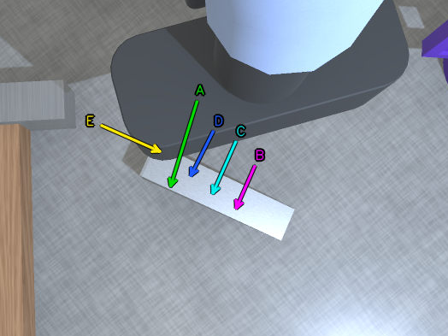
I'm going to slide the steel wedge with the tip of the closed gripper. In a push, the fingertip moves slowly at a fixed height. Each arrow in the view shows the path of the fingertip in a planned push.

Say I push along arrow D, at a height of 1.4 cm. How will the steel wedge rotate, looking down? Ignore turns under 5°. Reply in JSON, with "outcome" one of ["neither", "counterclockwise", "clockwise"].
{"outcome": "counterclockwise"}
